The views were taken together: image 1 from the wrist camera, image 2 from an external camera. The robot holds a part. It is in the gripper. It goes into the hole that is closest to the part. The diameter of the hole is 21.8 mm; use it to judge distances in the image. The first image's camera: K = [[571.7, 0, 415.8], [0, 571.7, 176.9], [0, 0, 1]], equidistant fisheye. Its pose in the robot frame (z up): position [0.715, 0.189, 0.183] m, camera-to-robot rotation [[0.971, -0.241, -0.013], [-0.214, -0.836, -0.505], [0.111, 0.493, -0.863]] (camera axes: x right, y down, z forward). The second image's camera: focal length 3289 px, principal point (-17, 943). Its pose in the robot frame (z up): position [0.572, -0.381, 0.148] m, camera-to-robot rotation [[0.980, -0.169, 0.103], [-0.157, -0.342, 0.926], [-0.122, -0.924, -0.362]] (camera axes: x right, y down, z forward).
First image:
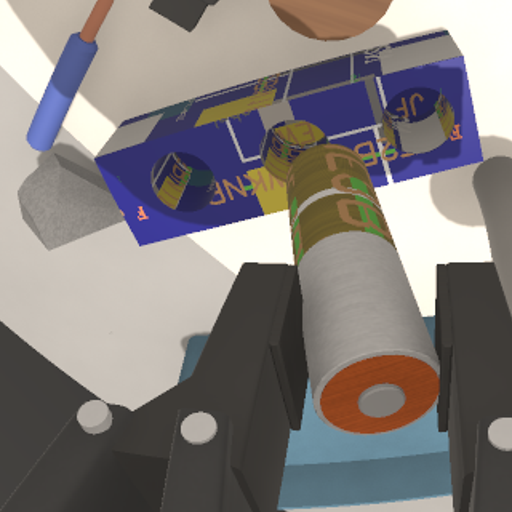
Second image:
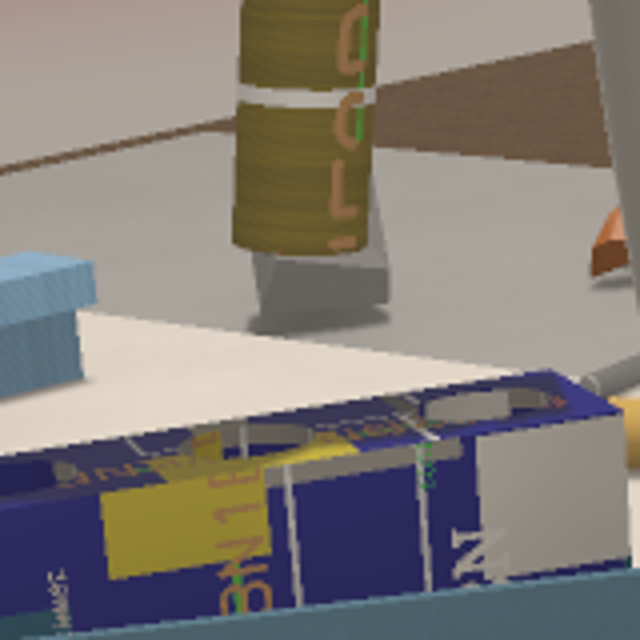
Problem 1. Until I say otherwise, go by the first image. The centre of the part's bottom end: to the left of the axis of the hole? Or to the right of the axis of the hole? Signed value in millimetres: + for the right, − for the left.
9.6
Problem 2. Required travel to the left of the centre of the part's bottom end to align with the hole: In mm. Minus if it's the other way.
9.6
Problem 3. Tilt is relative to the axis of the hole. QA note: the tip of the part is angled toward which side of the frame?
Left
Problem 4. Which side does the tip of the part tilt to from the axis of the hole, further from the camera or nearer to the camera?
Further
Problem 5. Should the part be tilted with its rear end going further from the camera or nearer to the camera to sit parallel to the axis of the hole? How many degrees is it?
2 degrees further
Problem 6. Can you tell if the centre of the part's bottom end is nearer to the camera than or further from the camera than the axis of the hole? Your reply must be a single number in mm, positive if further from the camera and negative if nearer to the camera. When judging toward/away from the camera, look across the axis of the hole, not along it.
-7.8
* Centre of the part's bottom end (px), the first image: (327, 180)
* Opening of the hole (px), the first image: (295, 152)
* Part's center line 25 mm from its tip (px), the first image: (340, 236)
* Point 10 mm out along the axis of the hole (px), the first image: (292, 168)
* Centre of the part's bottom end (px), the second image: (299, 245)
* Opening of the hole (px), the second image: (246, 441)
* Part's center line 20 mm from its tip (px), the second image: (305, 114)
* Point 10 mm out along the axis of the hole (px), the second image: (240, 378)
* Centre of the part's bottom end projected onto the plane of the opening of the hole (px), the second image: (314, 425)
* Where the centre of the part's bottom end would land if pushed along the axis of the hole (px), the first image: (329, 132)
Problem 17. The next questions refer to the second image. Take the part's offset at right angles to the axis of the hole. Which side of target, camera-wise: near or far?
Far.
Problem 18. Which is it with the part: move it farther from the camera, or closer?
Move it closer to the camera, 6.0 mm.
